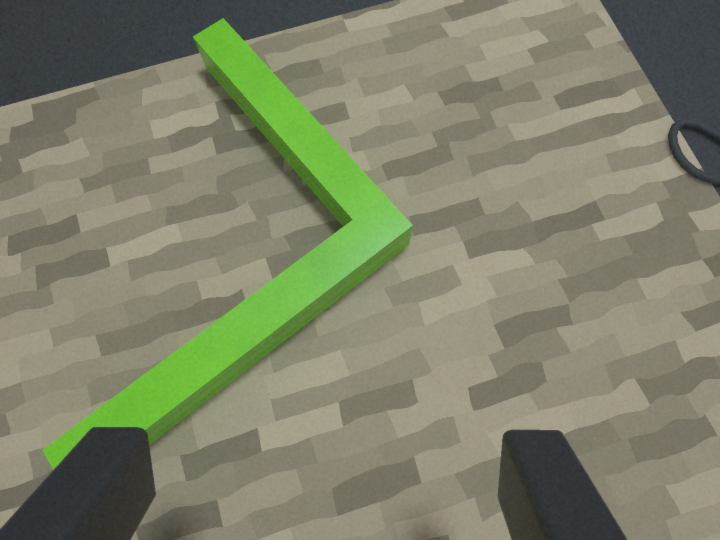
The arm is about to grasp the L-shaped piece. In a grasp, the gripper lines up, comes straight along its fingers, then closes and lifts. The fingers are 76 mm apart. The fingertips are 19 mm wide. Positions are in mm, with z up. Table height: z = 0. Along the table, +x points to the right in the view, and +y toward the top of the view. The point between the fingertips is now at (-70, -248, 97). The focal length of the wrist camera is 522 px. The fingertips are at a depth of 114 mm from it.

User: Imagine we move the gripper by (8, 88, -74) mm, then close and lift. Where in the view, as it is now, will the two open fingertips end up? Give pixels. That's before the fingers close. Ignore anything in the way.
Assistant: (272, 226) and (458, 226)

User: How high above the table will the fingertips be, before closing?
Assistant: 23 mm

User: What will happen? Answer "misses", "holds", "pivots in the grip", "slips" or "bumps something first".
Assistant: slips

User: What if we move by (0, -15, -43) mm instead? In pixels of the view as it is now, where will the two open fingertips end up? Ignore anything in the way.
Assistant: (205, 512) and (468, 514)

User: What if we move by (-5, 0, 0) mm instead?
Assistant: (132, 463) and (477, 465)
